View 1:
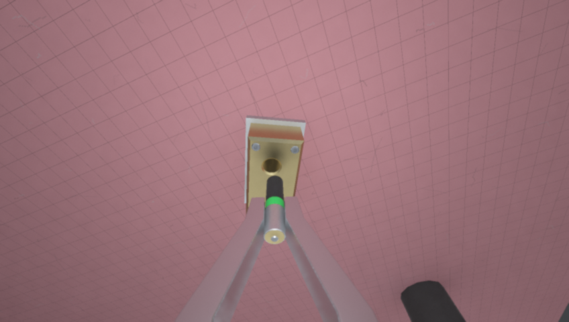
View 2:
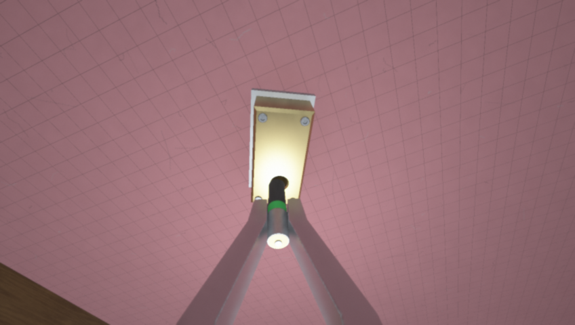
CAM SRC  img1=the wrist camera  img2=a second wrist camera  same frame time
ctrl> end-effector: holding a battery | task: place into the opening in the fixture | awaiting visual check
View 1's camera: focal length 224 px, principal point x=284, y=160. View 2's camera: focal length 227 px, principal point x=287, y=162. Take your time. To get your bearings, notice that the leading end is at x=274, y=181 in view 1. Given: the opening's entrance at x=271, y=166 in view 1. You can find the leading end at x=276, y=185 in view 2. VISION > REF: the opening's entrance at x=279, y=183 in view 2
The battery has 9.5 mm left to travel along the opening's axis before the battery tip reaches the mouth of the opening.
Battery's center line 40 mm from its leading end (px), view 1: x=274, y=230
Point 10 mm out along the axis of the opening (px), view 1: x=271, y=175
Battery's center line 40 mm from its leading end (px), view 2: x=278, y=235
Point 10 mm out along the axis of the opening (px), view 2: x=279, y=192
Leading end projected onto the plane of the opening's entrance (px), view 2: x=276, y=176
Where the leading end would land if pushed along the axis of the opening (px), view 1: x=274, y=173

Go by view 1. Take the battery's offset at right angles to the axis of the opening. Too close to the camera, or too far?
Too far.

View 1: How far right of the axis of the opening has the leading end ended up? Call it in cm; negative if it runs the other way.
0.21

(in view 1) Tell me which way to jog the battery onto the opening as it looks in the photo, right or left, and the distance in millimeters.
Left, 2.1 millimeters

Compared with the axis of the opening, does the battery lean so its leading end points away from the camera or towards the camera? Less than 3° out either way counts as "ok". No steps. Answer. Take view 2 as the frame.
ok

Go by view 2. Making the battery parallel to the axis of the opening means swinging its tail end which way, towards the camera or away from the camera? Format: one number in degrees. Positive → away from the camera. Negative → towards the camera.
0
